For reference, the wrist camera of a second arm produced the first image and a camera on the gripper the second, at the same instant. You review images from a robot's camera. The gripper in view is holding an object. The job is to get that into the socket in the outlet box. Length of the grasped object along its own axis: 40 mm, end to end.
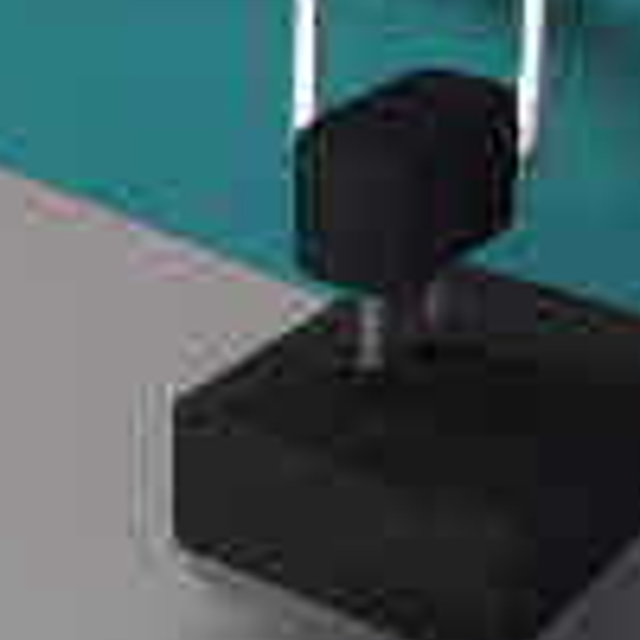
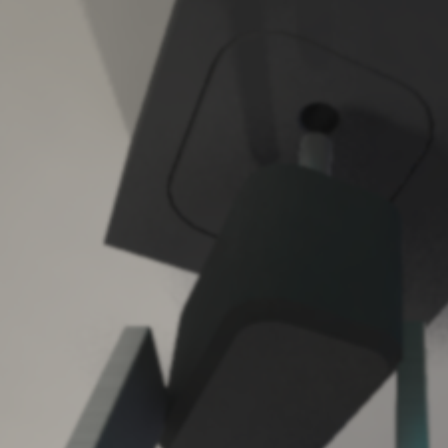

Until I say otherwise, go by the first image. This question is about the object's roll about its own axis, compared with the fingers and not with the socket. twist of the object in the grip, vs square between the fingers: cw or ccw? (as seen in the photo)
cw
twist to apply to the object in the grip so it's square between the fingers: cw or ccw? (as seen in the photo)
ccw
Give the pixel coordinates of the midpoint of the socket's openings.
(403, 368)
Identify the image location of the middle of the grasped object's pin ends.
(403, 342)
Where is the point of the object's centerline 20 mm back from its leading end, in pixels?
(407, 227)
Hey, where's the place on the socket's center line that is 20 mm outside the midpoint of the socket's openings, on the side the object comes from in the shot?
(408, 254)
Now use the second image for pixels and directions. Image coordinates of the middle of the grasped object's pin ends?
(291, 187)
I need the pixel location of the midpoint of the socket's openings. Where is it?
(295, 166)
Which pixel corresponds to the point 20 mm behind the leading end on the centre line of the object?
(281, 289)
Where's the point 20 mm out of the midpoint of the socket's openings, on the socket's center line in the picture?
(285, 263)
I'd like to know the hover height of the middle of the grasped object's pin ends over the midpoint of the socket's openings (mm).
5
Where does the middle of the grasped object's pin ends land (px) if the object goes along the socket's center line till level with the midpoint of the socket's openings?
(293, 166)
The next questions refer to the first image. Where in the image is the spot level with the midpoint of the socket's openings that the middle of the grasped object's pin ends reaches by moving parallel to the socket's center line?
(402, 368)
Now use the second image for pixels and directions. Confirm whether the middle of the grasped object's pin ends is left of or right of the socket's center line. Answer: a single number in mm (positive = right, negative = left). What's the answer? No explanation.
0
